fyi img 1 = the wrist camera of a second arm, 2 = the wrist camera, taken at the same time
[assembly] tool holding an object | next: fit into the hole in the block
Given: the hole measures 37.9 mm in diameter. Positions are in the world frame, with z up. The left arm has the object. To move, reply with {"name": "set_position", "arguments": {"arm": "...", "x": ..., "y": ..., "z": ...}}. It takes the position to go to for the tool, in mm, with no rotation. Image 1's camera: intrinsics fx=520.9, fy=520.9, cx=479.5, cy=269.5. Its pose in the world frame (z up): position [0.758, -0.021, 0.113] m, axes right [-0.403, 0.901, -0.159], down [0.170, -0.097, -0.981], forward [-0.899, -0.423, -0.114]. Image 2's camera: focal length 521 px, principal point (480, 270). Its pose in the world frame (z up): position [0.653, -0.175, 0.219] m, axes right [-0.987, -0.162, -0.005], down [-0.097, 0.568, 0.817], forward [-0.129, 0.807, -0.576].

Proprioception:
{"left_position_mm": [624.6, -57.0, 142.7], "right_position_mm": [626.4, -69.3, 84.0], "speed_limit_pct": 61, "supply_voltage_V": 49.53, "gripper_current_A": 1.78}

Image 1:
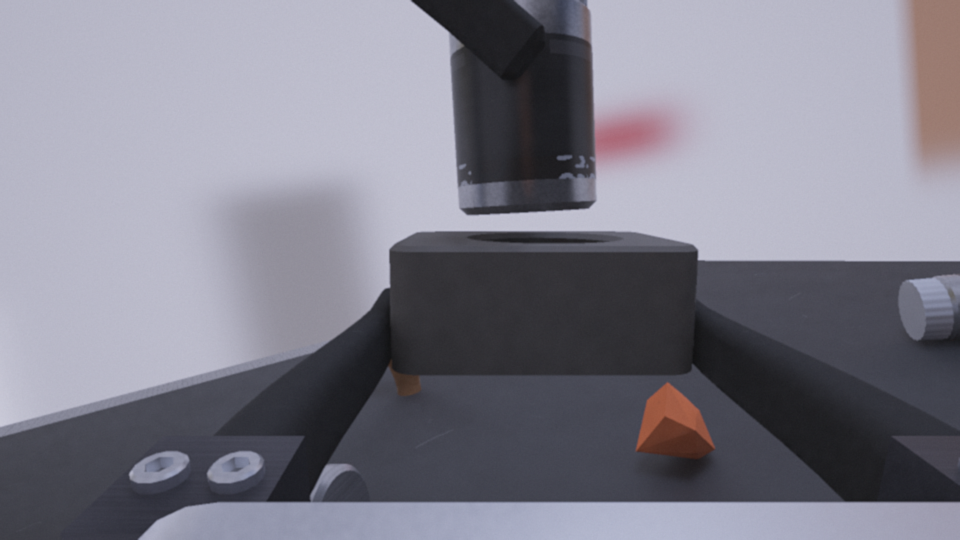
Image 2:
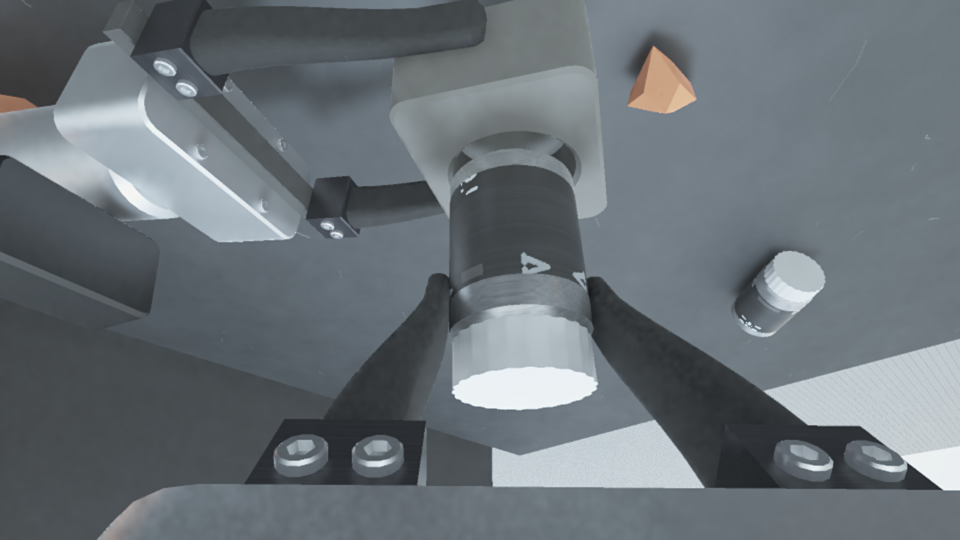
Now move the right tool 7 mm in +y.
{"name": "set_position", "arguments": {"arm": "right", "x": 626.4, "y": -62.3, "z": 84.0}}
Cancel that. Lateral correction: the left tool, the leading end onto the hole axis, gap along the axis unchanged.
{"name": "set_position", "arguments": {"arm": "left", "x": 622.4, "y": -53.1, "z": 142.0}}
